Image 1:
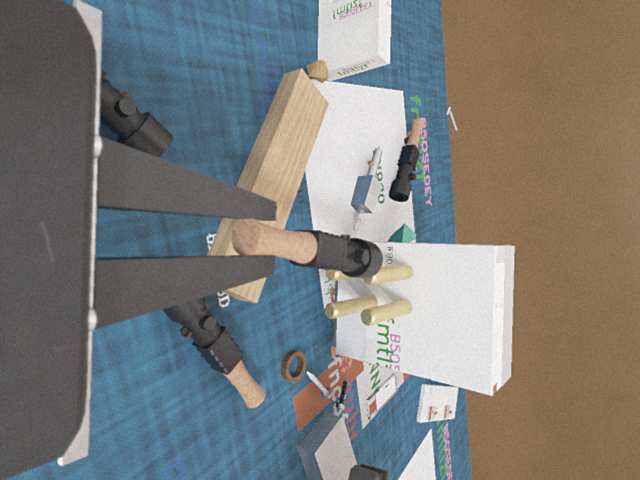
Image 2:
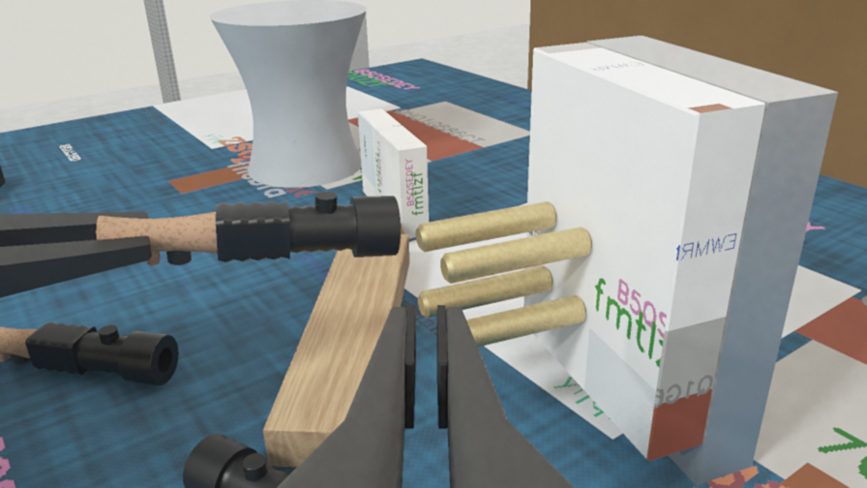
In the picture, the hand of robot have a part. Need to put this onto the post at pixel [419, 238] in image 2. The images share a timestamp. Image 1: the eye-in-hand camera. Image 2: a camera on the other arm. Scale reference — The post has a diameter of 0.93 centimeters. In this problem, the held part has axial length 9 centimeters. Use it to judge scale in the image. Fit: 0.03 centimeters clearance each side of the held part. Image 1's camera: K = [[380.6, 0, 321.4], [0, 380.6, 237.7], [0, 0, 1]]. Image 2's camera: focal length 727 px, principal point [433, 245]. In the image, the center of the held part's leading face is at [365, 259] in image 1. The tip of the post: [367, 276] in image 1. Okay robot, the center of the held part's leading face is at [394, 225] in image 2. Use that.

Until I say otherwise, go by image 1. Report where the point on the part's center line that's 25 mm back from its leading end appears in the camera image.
[342, 255]

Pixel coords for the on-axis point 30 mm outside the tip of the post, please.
[334, 280]

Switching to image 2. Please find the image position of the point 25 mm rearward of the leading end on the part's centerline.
[318, 228]

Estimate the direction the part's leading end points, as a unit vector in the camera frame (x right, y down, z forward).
[0.97, -0.05, 0.25]

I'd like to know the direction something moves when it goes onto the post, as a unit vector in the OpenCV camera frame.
[0.93, -0.18, 0.31]

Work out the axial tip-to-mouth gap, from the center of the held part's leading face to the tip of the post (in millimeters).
5.1

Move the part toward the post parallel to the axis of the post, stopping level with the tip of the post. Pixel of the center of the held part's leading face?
[409, 223]

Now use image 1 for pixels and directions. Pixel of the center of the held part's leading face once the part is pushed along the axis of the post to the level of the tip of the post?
[370, 259]

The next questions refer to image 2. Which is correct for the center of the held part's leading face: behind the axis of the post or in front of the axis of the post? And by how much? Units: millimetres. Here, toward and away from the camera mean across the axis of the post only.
7.5 mm behind

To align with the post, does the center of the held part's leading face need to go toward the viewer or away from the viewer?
Toward

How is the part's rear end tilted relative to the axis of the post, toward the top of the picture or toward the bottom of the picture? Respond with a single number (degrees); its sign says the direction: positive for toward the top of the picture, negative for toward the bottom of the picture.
8

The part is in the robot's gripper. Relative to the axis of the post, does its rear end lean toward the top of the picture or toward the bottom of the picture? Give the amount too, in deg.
8° up

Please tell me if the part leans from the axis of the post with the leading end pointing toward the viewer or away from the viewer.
Toward

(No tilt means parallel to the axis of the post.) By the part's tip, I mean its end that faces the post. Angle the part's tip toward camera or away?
away

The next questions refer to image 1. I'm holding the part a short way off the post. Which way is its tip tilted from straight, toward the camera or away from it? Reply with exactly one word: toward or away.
away

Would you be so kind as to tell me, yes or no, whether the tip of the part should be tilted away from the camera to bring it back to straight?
No
